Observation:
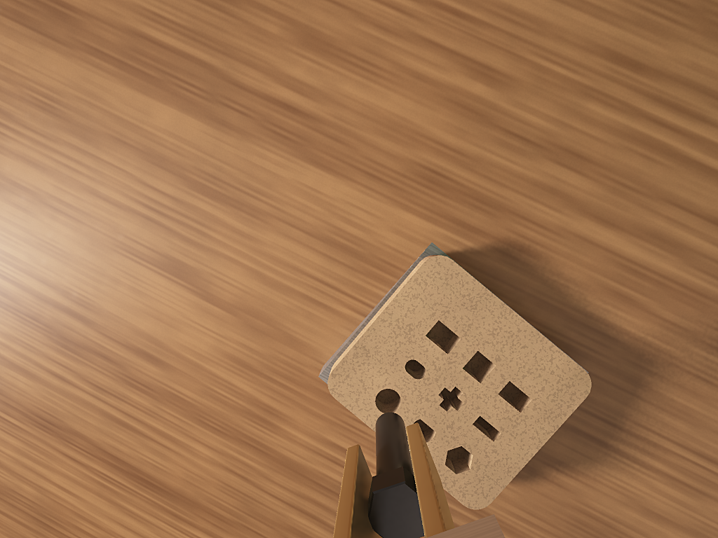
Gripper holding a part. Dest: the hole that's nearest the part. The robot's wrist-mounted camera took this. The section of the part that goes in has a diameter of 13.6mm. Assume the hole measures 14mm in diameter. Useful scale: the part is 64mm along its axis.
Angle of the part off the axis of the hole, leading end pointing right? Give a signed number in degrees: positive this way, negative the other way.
0
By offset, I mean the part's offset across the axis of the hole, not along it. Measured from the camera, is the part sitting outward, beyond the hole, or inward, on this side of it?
Inward
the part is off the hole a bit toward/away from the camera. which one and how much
toward, 1.0 mm
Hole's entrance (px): (388, 401)
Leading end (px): (390, 426)
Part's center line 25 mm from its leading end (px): (392, 453)
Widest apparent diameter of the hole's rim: 26 px
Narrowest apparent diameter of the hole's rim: 25 px
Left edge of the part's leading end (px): (375, 427)
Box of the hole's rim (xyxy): [375, 388, 400, 413]
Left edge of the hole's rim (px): (375, 402)
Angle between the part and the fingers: 2°
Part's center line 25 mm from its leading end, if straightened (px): (392, 453)
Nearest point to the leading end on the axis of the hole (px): (390, 428)
